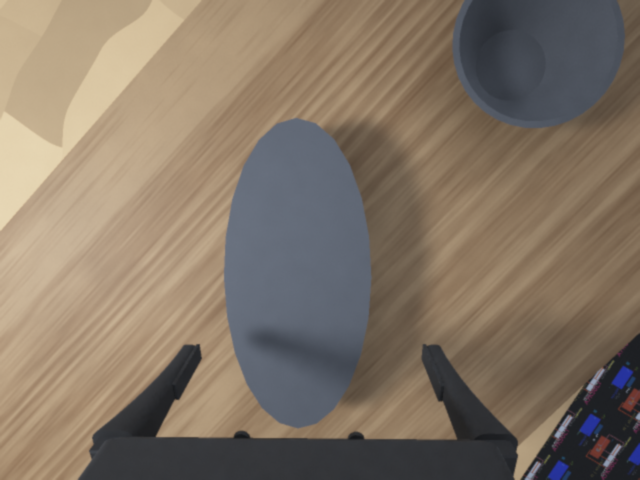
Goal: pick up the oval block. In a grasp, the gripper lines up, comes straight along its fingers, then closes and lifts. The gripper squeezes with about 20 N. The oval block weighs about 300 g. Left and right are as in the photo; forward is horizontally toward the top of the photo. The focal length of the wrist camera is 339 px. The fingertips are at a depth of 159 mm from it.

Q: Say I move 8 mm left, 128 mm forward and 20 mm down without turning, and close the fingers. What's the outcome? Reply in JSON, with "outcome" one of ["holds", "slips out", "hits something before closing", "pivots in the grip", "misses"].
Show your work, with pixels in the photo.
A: Open fingertips: (195, 91) and (399, 86)
Their height above the table: 35 mm
Way in: clear.
Between the pads: nothing. They close 10 mm to the side of it.
Answer: {"outcome": "misses"}

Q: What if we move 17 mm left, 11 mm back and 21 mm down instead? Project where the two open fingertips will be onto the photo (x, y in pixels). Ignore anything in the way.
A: (185, 355) and (379, 355)

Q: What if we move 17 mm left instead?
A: (165, 350) and (384, 350)

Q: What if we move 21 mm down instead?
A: (216, 335) and (411, 335)

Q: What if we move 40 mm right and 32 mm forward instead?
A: (284, 284) and (510, 283)
